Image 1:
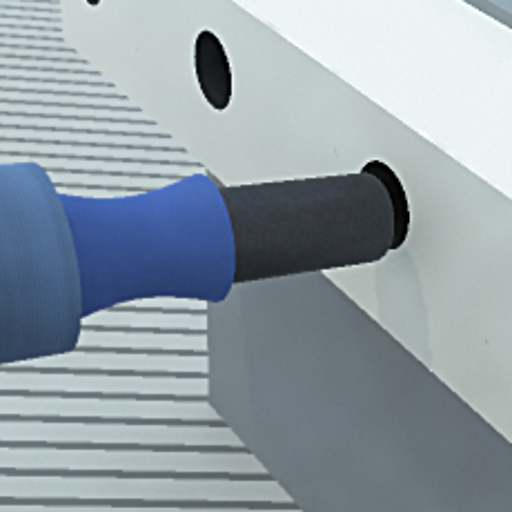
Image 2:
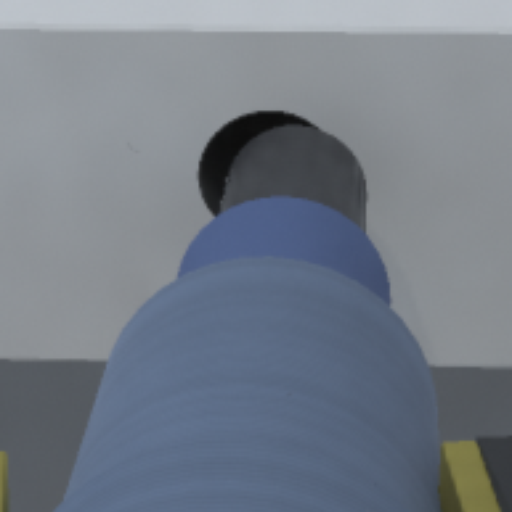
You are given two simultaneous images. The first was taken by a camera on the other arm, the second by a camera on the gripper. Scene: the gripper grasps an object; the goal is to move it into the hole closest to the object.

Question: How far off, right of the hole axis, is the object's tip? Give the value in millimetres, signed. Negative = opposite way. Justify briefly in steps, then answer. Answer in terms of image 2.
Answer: Tip at (296, 190), hole at (269, 175)
Gap along the axis ≈ 2.8 mm
Pushed straight in, it lands at (295, 173)
Its miss has a component of 26.3 px right
Scale that way ≈ 14.83 px/mm
Offset = 26.3 / 14.83 = 1.8 mm
Answer: 1.8

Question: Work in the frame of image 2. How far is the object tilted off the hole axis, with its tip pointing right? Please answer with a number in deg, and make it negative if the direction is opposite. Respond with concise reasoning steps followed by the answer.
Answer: Tip at (296, 190)
30 mm back along its center line: (272, 375)
If it were straight, that would be at (312, 422)
The difference has a component of 37.7 px left
At about 19.04 px/mm, that's 37.7 / 19.04 = 2.0 mm
Its back end leans asin(2.0 / 30) = 4° that way, so its tip points right
Answer: 4

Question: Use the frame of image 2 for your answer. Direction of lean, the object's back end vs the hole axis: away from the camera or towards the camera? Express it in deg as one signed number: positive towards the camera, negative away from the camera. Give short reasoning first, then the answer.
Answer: If it were straight, the object would be seen about 24° from end-on
It's seen about 19° from end-on
Its back end leans 24 - 19 = 5° towards the camera, so its tip points away from the camera
Answer: 5
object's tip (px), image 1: (371, 217)
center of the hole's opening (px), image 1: (382, 205)
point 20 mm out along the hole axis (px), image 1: (220, 250)
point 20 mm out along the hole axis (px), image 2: (274, 313)
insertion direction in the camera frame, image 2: [0.05, -0.40, 0.92]
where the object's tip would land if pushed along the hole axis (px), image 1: (392, 211)
